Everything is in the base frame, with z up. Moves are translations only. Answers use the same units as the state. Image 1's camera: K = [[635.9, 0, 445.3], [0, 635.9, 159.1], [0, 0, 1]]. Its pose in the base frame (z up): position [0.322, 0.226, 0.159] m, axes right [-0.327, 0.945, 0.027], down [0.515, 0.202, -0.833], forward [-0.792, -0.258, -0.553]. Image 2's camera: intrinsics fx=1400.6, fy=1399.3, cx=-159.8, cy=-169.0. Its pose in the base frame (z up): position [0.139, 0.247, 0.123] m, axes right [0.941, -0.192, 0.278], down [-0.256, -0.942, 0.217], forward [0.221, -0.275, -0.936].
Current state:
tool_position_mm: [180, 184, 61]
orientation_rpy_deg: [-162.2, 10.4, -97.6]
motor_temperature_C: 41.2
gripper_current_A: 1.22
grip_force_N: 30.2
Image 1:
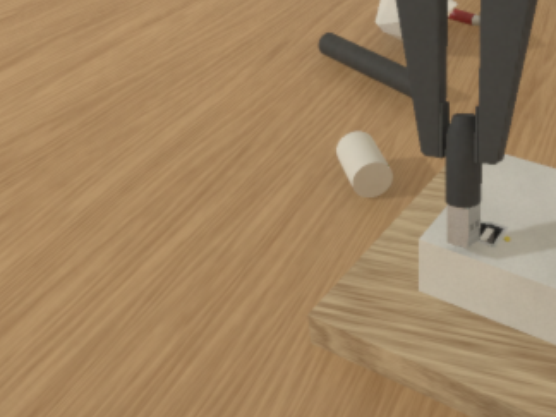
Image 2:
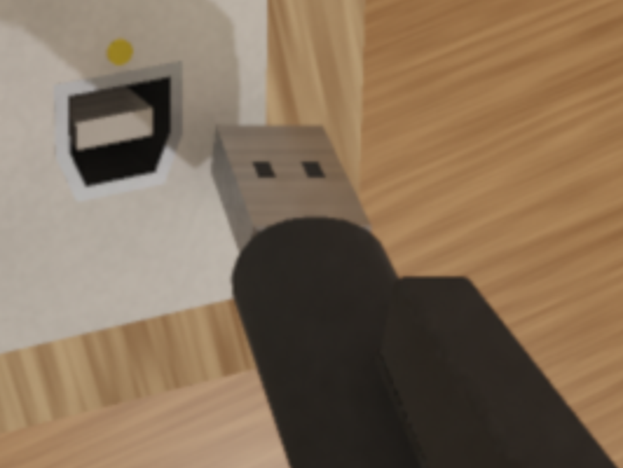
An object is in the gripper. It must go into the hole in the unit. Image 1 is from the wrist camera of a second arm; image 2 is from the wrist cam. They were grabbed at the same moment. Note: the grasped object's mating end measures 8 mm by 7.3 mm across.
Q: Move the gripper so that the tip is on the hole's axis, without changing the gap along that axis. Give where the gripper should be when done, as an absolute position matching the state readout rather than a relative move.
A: [170, 189, 61]
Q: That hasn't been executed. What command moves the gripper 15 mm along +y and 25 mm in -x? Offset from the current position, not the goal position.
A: [-25, 15, 0]
